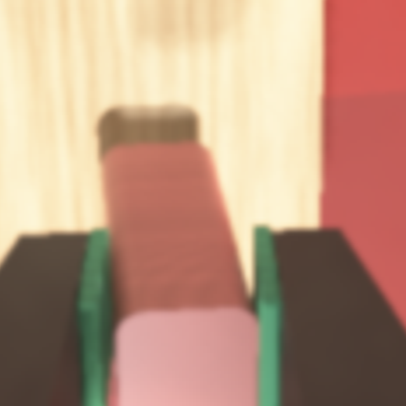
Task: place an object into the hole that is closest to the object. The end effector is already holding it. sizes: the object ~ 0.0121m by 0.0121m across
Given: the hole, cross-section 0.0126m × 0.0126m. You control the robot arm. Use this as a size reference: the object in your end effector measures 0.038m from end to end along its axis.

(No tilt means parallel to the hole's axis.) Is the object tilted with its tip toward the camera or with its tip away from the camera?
It's tilted 4° with its tip toward the camera.
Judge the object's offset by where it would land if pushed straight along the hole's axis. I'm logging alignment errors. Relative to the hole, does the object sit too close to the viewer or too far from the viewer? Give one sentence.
It sits too close to the viewer.
